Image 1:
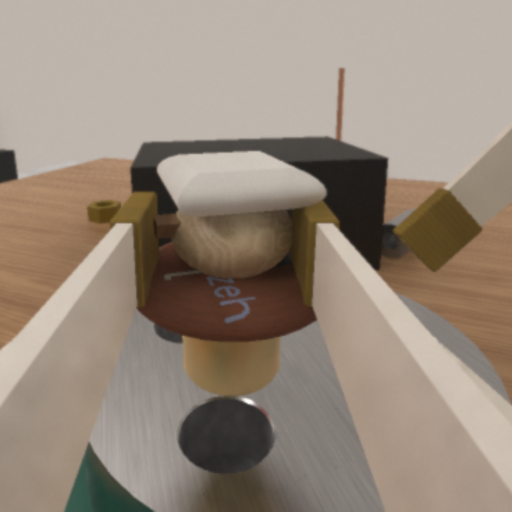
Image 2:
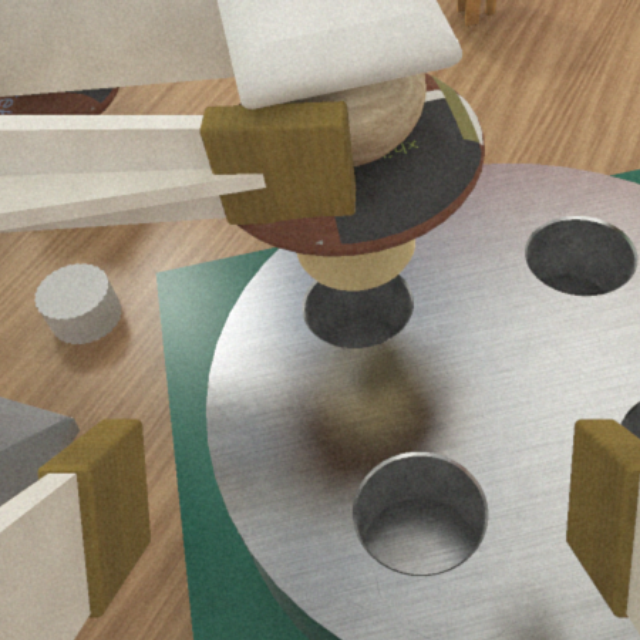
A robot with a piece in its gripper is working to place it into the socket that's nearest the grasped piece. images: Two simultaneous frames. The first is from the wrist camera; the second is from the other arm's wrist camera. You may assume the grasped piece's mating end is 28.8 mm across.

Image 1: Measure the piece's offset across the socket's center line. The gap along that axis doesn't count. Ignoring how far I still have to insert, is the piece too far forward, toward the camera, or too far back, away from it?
It's too far back.

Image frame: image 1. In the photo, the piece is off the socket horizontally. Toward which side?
The right side
